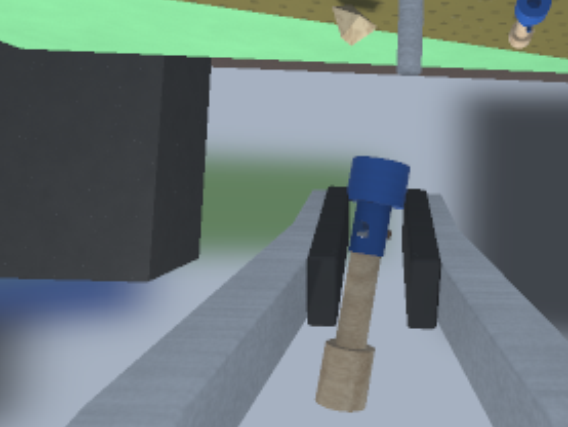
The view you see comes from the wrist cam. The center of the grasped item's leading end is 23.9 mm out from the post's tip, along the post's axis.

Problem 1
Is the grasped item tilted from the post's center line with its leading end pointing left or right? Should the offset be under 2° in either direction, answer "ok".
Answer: right

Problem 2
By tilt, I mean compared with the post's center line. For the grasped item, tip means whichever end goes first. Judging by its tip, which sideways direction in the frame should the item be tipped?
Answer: Left

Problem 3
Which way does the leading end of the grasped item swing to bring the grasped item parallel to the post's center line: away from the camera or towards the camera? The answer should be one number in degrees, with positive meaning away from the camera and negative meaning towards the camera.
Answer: -7

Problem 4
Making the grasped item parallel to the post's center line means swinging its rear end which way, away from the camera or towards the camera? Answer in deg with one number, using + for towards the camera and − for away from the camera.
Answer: -7

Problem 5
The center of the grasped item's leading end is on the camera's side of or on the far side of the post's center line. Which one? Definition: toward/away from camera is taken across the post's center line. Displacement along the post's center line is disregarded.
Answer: far side

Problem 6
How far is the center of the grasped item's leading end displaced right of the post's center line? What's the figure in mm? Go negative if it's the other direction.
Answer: -7

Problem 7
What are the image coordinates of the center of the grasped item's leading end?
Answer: [381, 162]

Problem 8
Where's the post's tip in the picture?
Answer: [408, 74]

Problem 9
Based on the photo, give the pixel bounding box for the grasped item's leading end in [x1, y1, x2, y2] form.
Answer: [352, 155, 410, 168]

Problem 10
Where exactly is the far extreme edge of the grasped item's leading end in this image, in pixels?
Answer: [381, 166]

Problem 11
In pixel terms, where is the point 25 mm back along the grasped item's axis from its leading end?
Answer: [367, 244]

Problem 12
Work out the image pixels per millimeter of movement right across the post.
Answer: 3.7

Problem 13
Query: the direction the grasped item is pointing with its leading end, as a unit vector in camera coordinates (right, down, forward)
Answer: [0.16, -0.97, 0.19]

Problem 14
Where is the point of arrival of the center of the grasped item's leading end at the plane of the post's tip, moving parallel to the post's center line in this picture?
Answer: [384, 85]
